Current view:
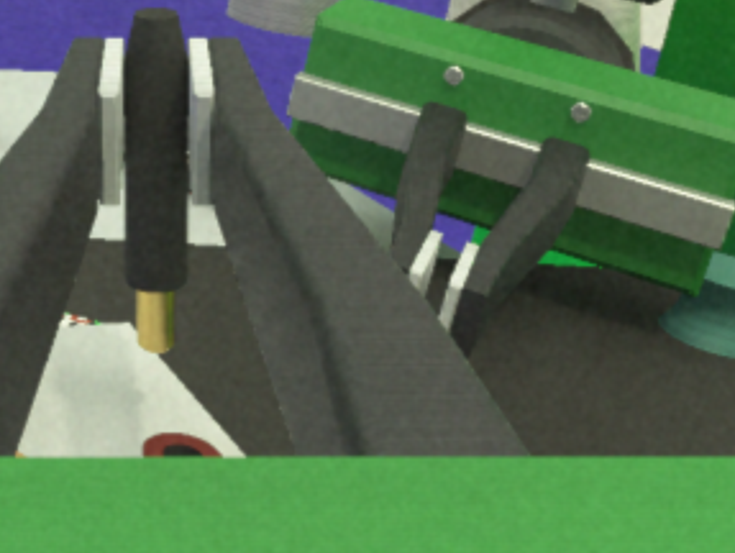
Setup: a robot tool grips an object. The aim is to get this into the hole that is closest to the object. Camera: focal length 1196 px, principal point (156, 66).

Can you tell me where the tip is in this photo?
(156, 346)

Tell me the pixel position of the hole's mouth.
(183, 455)

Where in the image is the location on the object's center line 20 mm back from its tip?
(156, 220)

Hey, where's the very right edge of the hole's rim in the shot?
(203, 460)

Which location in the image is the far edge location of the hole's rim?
(184, 444)

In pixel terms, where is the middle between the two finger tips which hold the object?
(156, 88)

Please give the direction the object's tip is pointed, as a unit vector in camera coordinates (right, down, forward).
[0.00, 0.95, 0.31]

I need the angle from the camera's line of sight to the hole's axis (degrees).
60

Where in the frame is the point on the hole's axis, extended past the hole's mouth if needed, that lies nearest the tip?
(197, 379)

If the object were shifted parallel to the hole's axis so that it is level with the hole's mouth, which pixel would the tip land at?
(142, 419)

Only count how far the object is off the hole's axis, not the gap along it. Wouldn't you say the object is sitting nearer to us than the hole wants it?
No

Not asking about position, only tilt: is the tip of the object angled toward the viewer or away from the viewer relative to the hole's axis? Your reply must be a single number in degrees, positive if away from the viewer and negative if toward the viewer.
6

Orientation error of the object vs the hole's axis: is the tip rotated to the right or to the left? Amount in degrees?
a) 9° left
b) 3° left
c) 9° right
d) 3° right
c

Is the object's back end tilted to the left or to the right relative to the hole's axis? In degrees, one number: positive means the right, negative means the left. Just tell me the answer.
-9

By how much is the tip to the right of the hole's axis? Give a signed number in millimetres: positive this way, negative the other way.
-6.7

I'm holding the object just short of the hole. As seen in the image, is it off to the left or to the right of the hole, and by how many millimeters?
To the left, 6.7 mm
